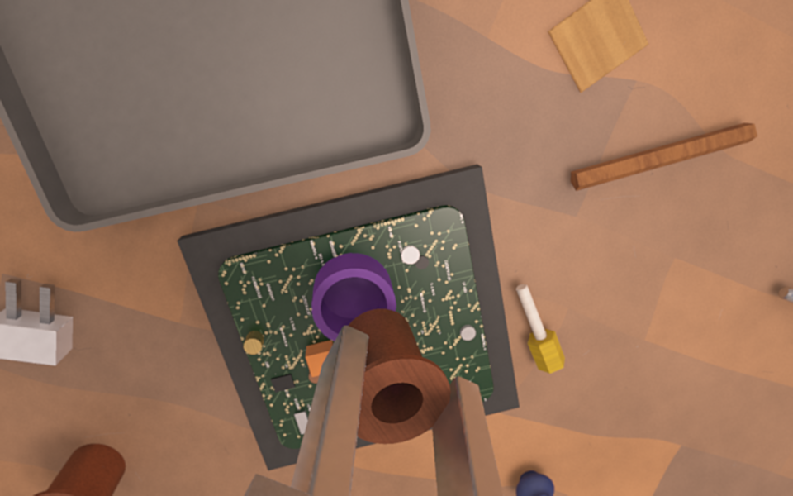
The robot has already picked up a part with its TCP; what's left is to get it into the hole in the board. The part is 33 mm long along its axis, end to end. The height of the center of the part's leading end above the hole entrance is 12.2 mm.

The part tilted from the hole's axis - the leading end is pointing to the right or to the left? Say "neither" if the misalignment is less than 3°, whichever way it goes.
Left

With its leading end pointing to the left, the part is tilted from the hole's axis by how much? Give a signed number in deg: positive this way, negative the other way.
5

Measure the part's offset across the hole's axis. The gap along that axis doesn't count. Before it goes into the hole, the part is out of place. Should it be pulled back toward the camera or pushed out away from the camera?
Pulled back

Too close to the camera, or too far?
Too far.

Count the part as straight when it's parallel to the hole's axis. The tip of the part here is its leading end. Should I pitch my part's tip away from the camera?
Yes.

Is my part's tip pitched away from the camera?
No.
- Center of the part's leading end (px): (377, 337)
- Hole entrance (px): (354, 307)
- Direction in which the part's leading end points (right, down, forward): [-0.20, -0.44, 0.87]
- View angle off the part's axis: 38°
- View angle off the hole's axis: 26°
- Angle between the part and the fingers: 14°
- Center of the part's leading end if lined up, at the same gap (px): (355, 323)
